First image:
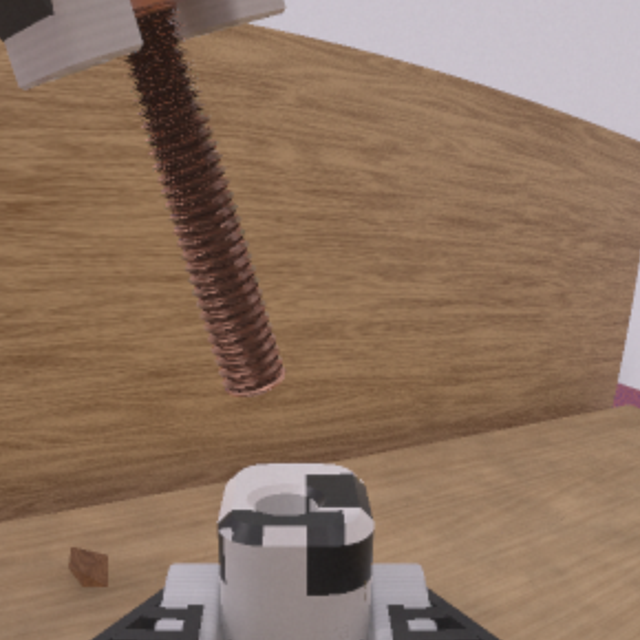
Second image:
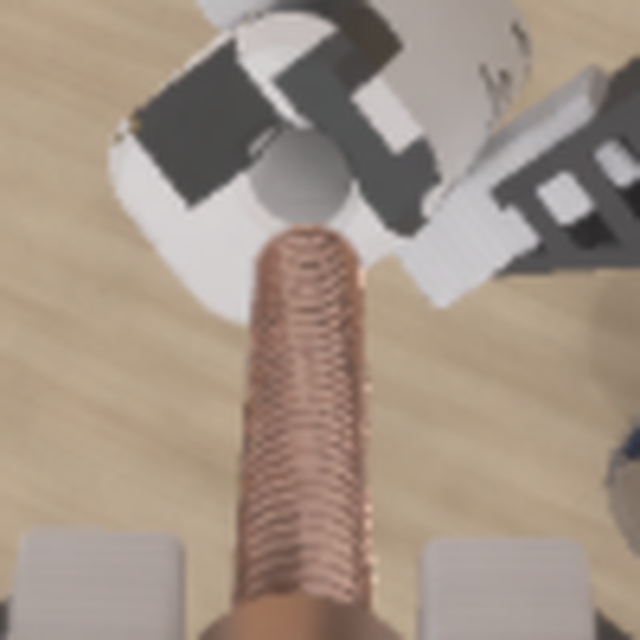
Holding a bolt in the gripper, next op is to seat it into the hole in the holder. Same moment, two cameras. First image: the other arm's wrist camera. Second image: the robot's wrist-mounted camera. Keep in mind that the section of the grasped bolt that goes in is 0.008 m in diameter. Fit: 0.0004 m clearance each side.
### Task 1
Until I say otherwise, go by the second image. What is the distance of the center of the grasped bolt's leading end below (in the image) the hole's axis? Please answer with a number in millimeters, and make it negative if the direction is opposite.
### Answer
-1.9
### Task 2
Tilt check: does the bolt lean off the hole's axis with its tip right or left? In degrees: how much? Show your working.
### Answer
Tip at (308, 270)
30 mm back along its center line: (303, 515)
If it were straight, that would be at (143, 476)
The difference has a component of 154.1 px right
At about 16.27 px/mm, that's 154.1 / 16.27 = 9.5 mm
Its tail end leans asin(9.5 / 30) = 18° that way, so its tip points left
Answer: Left, 18°
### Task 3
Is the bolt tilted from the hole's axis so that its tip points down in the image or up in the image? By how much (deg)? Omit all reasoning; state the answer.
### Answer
Up, 3°
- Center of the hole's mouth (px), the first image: (285, 498)
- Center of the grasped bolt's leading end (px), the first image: (255, 382)
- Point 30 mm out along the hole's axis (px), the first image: (284, 283)
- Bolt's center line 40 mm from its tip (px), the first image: (156, 61)
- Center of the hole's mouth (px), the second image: (294, 181)
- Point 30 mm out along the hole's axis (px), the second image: (148, 346)
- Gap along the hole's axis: 18.6 mm
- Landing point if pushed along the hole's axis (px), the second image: (386, 172)
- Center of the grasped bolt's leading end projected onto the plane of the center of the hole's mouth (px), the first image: (258, 520)
